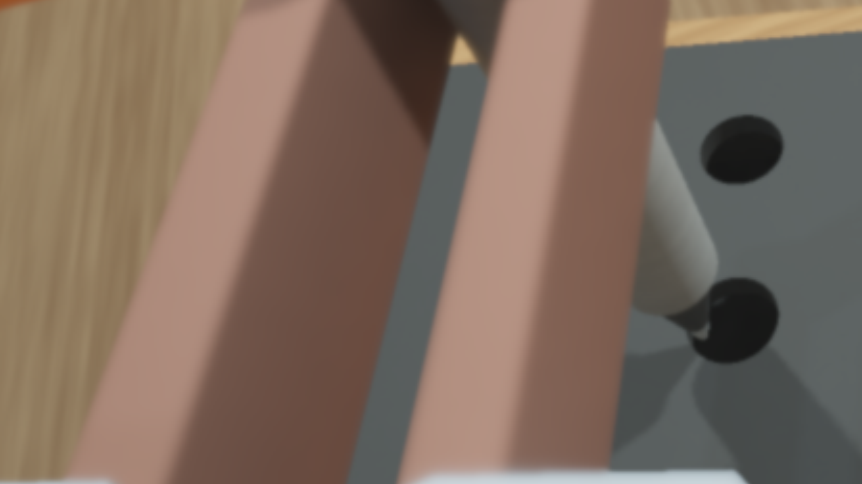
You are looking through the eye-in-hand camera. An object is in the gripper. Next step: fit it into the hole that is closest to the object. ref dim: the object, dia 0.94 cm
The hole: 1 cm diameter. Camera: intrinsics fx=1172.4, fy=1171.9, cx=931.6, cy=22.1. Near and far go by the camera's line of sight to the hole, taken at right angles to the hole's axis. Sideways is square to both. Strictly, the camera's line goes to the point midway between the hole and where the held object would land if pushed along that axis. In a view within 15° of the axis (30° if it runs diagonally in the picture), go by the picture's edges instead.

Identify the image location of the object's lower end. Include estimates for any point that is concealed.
[703, 334]
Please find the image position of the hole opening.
[732, 319]
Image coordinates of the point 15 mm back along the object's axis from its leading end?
[667, 267]
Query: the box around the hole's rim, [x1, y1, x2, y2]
[685, 277, 778, 363]
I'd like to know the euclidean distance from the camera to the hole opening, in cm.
13.1 cm
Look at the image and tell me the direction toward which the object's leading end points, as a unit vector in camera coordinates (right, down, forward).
[0.08, 0.63, 0.77]
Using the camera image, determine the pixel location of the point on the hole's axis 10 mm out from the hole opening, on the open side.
[713, 274]
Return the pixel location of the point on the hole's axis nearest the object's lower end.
[729, 312]
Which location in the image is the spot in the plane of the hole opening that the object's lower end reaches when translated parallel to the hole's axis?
[706, 341]
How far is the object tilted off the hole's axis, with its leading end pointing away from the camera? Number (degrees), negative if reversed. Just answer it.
1
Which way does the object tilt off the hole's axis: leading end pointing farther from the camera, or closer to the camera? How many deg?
1 degree farther
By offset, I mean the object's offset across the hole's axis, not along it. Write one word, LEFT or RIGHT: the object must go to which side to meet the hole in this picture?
RIGHT
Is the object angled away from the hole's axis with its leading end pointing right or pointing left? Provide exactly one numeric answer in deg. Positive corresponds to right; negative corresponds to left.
1
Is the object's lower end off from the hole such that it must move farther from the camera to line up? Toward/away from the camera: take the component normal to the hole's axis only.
yes
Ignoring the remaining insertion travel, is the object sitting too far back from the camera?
No.
